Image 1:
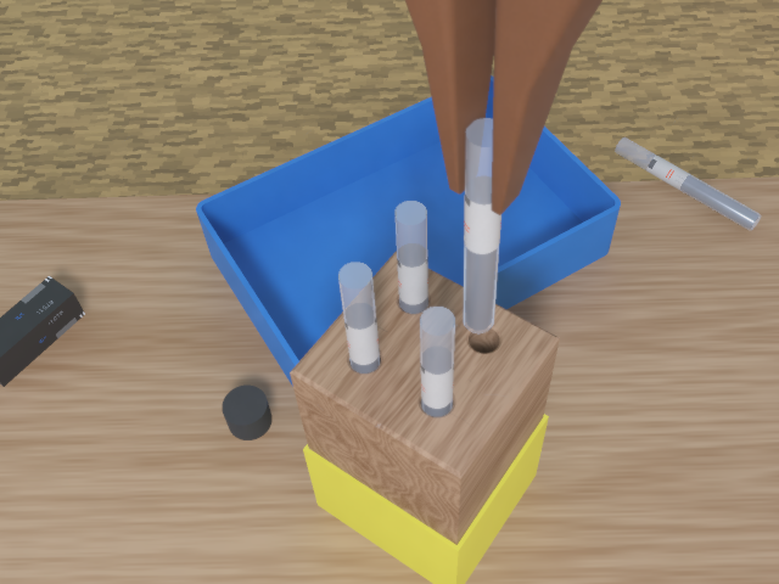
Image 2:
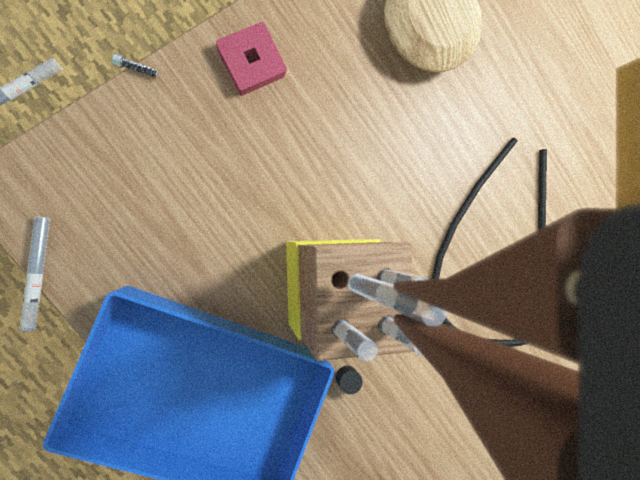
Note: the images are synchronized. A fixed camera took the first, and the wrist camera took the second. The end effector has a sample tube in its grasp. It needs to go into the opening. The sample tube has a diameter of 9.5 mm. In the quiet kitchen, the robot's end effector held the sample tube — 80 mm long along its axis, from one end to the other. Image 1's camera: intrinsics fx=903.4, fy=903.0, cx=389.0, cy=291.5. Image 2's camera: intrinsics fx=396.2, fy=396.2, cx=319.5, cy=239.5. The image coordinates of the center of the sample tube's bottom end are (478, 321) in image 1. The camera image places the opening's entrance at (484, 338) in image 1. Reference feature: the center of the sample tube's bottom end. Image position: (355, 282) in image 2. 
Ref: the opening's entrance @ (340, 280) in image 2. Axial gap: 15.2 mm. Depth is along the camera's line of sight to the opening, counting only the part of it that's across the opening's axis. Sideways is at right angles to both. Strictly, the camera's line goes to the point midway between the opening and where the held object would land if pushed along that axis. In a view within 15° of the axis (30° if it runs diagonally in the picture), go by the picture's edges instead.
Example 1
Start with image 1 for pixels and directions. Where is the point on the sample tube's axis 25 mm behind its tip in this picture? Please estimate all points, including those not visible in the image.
(480, 273)
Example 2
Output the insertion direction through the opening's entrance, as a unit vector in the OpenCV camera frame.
[0.04, 0.58, 0.81]
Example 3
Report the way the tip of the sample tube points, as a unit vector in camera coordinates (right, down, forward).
[0.06, 0.57, 0.82]
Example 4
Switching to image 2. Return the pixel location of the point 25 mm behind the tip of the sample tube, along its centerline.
(373, 289)
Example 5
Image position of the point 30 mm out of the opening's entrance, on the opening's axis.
(356, 286)
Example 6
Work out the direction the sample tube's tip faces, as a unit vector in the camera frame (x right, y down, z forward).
[-0.23, -0.01, 0.97]
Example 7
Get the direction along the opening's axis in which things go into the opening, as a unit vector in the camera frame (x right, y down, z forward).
[-0.21, -0.01, 0.98]
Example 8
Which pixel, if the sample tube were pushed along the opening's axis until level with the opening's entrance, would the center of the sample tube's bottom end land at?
(347, 279)
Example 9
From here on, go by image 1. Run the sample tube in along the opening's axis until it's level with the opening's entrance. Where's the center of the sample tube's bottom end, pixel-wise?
(476, 348)
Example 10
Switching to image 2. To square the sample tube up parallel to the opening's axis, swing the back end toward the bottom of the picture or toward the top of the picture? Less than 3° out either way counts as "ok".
ok
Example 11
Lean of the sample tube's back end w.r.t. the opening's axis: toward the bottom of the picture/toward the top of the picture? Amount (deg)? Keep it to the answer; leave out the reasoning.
0°
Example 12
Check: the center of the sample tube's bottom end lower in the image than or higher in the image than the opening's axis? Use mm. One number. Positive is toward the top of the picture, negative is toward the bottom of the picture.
1.7
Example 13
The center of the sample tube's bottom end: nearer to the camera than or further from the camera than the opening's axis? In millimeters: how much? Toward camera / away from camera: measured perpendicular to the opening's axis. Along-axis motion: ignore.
4.1 mm further
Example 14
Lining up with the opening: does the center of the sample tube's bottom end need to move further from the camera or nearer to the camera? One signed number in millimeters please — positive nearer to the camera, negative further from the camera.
4.1
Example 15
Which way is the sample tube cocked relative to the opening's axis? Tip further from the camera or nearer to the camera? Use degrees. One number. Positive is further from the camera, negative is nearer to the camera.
-1
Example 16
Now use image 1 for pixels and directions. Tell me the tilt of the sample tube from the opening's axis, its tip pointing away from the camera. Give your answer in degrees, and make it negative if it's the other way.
1
